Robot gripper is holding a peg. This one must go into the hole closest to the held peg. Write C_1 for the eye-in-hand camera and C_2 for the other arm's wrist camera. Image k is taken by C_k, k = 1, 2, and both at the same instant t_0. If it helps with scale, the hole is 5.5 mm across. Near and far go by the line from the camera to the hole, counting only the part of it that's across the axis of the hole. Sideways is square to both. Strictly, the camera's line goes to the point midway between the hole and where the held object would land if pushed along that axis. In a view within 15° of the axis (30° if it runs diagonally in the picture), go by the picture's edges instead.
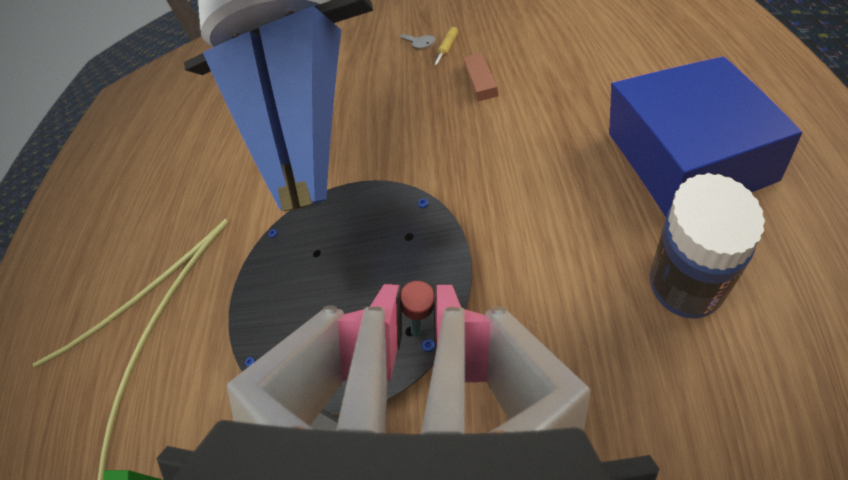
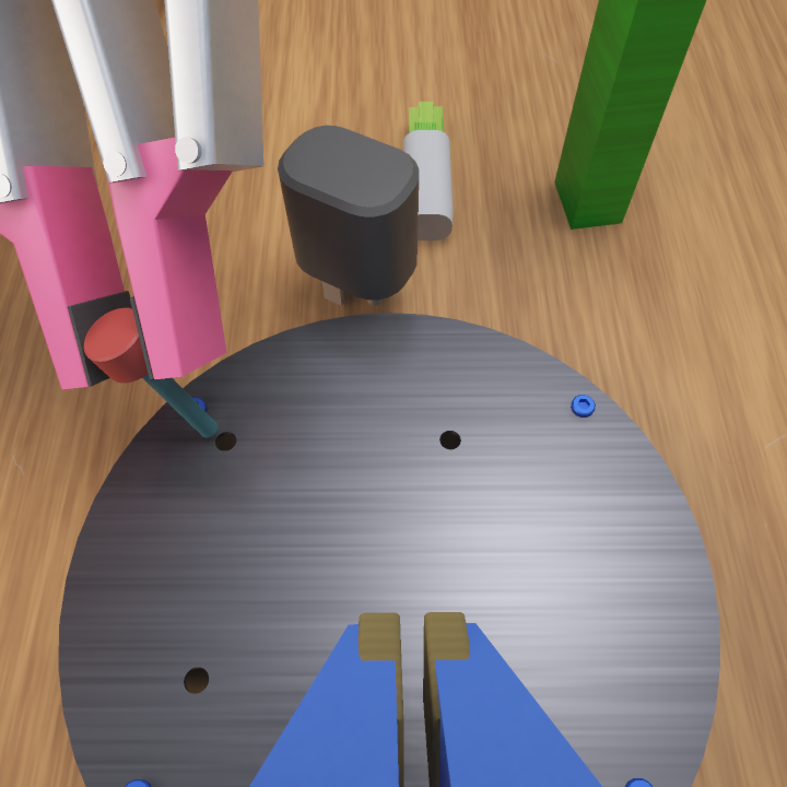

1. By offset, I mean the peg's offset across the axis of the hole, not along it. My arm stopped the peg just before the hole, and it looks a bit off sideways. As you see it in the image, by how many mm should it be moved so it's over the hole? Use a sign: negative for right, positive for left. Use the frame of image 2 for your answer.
-2.2 mm

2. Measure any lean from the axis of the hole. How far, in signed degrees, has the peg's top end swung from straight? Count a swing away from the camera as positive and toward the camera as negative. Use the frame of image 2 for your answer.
+11.8°

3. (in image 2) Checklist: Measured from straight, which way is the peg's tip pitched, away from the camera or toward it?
The tip is pitched 11.8° toward the camera.

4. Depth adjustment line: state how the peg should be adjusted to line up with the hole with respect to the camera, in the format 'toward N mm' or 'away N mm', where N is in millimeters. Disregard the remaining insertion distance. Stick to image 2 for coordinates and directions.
toward 3.5 mm

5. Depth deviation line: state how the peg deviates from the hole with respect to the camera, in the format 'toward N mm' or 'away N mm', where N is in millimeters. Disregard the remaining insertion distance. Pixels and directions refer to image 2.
away 3.5 mm

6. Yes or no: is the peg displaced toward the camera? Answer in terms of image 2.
No

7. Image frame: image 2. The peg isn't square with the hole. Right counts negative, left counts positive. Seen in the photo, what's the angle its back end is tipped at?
12.0°

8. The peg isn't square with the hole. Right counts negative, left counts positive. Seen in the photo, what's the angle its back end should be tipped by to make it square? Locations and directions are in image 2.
-12.0°
